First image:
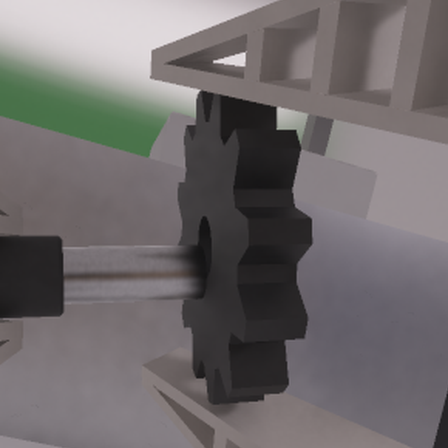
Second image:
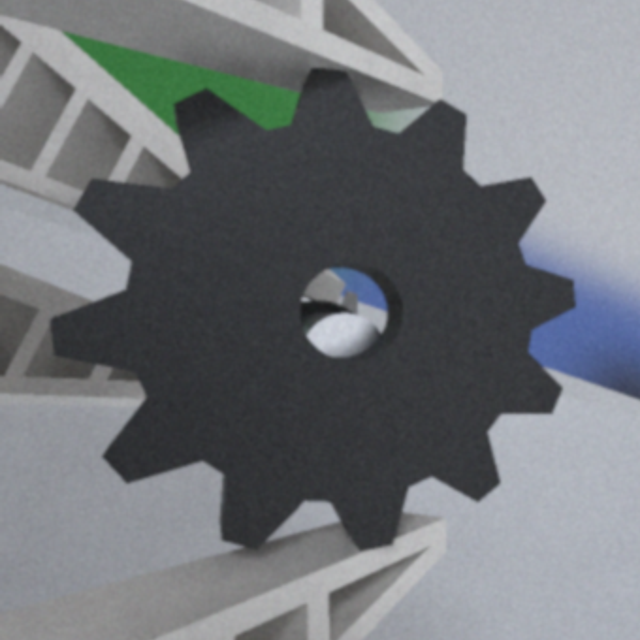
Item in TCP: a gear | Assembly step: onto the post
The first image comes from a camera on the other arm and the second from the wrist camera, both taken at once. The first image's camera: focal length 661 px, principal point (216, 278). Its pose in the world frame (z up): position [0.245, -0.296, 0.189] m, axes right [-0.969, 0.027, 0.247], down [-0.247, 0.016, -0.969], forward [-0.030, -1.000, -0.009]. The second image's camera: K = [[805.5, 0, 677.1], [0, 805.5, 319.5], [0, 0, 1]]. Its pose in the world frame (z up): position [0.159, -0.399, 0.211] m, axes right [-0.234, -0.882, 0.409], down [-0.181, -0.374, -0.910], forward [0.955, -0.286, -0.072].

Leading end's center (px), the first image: (204, 247)
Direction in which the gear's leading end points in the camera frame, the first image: [-0.97, 0.03, -0.23]
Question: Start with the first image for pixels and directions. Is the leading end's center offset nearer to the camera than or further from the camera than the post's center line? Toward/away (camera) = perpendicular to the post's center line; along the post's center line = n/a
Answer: Nearer
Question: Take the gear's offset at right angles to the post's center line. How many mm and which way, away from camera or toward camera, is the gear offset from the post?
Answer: 2.0 mm toward the camera.
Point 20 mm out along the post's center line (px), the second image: (384, 363)
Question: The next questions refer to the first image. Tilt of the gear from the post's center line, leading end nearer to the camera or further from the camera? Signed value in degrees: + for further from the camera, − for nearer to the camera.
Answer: 0
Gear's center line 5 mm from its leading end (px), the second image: (348, 312)
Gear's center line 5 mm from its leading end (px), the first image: (238, 246)
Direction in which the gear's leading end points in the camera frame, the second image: [-0.51, 0.00, 0.86]
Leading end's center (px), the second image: (340, 312)
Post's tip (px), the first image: (200, 272)
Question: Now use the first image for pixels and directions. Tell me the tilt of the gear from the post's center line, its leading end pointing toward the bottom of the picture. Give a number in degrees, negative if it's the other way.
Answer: 0
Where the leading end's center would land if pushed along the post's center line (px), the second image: (340, 312)
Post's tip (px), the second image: (345, 352)
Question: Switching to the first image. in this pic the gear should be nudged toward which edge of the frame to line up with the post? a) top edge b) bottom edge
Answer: b
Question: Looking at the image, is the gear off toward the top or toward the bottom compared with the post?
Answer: It's off toward the top of the image.
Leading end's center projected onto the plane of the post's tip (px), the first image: (202, 247)
